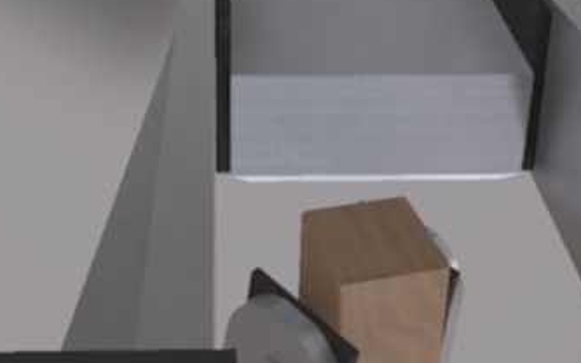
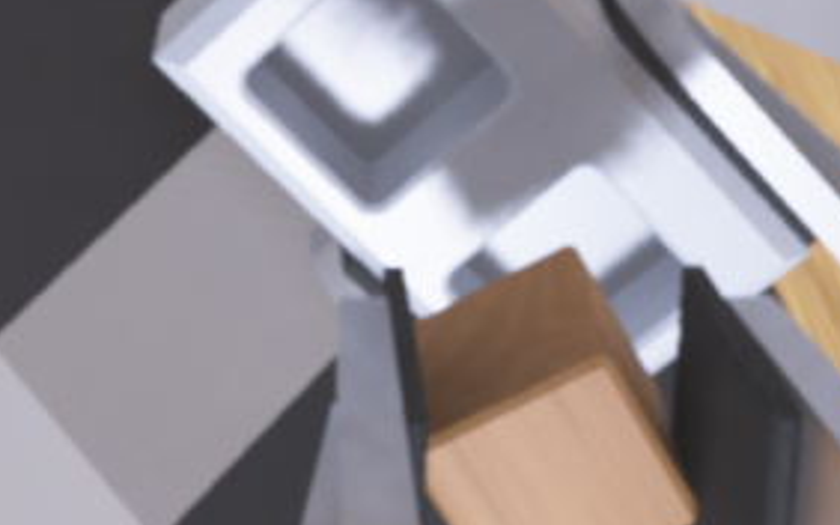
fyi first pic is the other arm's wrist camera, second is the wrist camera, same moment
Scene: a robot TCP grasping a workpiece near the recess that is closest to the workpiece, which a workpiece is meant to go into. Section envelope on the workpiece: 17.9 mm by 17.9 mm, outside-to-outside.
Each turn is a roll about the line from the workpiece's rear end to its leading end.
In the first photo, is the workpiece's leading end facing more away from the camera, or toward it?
toward

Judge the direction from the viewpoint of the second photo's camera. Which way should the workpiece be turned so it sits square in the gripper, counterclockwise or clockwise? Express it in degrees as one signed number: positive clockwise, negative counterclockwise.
30

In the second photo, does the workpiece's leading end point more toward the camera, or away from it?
away
